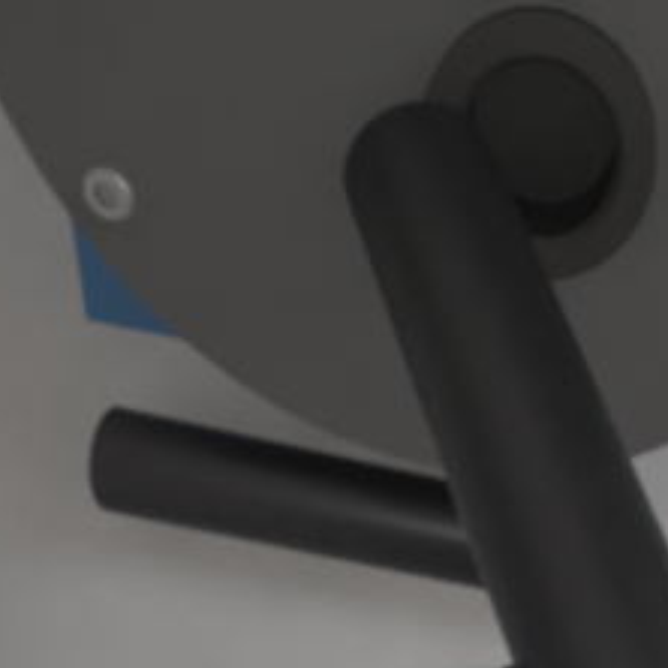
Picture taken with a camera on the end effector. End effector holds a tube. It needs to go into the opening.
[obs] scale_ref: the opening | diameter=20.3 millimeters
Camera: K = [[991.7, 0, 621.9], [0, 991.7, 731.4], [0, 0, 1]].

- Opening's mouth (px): (538, 157)
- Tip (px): (419, 176)
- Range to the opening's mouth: 15.0 cm

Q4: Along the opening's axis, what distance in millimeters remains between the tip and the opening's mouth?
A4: Unclear from nearly end-on: about 8 to 24 mm. A side view would settle it.
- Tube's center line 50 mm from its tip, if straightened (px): (335, 343)

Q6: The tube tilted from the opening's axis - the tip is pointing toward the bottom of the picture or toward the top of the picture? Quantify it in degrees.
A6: Up, 21 degrees

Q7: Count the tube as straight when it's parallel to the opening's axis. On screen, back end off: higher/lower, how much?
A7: Lower, 21°

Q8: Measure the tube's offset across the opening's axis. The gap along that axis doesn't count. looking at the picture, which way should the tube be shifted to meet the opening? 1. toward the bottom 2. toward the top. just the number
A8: 1

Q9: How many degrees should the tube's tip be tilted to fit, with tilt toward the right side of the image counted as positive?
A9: 20°

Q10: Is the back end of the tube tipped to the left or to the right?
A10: right
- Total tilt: 30 degrees
